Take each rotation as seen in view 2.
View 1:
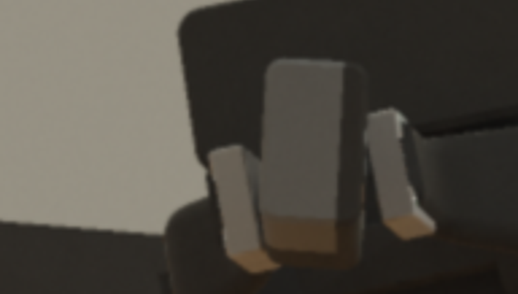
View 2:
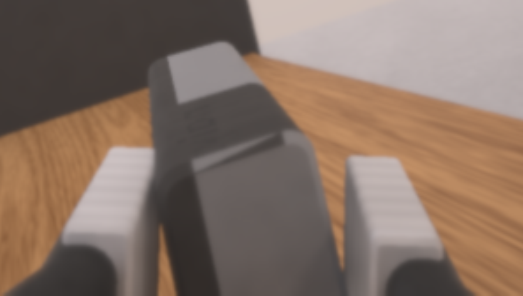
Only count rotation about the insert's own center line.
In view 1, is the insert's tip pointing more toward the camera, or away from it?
toward

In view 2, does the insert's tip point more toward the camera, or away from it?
away

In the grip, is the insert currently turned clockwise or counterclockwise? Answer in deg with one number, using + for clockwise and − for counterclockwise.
-15

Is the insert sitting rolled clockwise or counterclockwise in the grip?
counterclockwise
